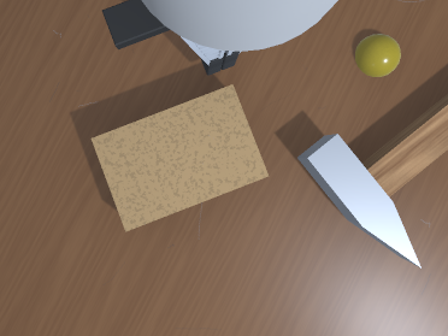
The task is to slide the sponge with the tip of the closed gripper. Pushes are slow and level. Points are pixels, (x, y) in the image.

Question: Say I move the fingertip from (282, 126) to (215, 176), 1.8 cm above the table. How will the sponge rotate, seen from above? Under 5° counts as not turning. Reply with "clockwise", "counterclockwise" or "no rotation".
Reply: clockwise
